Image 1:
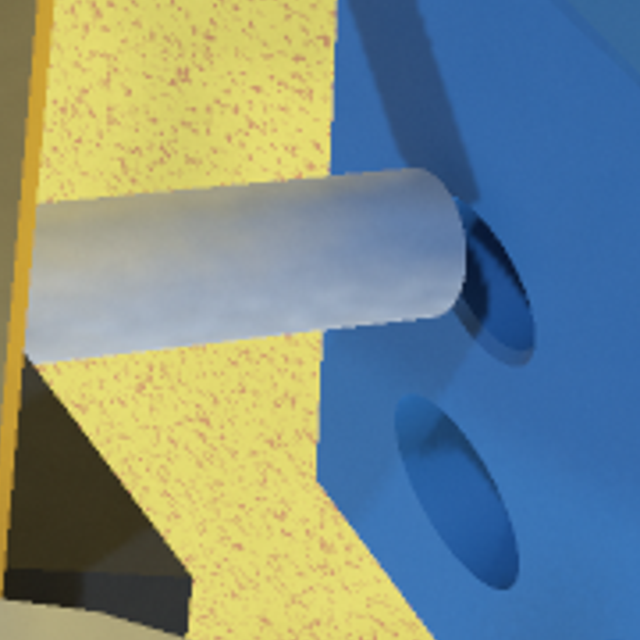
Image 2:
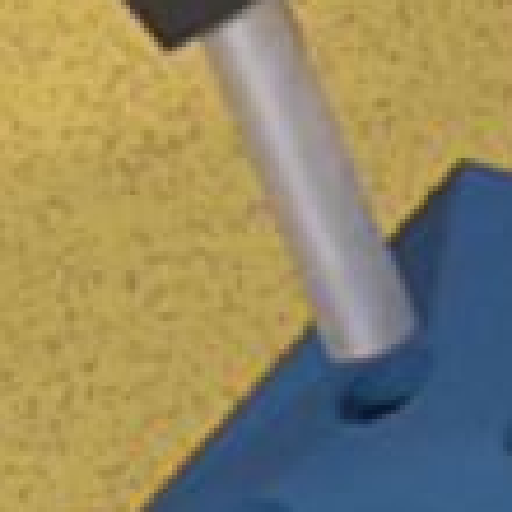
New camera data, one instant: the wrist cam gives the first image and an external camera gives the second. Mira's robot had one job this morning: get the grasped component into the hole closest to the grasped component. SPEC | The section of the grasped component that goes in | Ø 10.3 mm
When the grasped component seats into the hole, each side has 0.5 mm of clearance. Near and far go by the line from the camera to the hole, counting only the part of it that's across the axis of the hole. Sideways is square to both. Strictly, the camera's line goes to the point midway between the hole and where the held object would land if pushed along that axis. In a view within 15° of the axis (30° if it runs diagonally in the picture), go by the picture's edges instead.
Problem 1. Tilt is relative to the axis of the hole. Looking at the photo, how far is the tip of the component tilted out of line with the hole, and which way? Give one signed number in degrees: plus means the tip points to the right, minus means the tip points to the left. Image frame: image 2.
-15°

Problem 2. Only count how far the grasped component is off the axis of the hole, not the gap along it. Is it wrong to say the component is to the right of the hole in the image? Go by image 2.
No

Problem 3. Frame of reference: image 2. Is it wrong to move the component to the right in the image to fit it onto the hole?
Yes

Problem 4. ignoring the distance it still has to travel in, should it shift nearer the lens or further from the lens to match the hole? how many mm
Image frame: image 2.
nearer the lens, 3.6 mm

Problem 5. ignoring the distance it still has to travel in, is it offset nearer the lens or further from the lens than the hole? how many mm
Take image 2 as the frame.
further from the lens, 3.6 mm

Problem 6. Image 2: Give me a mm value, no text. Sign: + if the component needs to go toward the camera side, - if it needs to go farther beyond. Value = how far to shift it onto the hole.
3.6

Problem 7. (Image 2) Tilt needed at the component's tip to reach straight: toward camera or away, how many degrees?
Away, 13°

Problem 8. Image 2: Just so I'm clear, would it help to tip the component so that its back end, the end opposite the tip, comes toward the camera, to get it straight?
Yes

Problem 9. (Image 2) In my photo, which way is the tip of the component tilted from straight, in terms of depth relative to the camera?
Toward the camera
